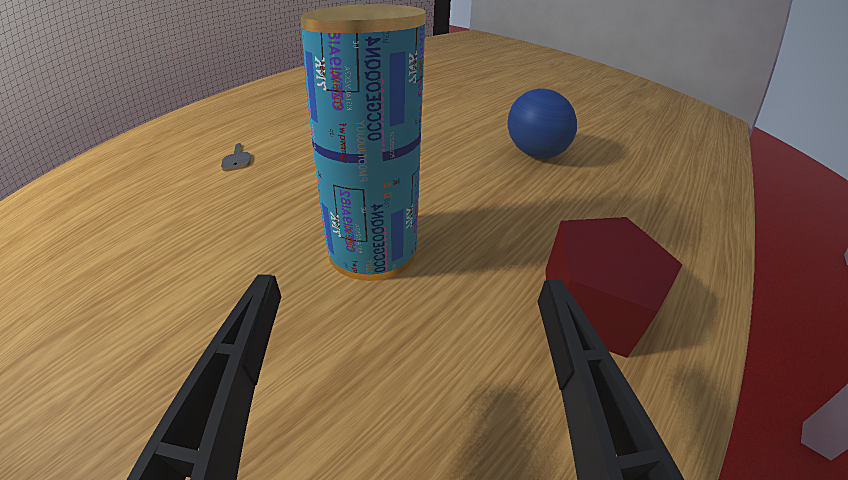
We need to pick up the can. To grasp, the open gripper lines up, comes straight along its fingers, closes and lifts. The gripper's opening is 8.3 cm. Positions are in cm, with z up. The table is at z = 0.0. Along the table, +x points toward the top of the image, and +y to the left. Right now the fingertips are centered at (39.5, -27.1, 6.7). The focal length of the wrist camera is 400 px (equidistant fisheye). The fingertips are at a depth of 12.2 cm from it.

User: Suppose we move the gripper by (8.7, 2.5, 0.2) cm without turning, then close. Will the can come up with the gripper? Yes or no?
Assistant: Yes
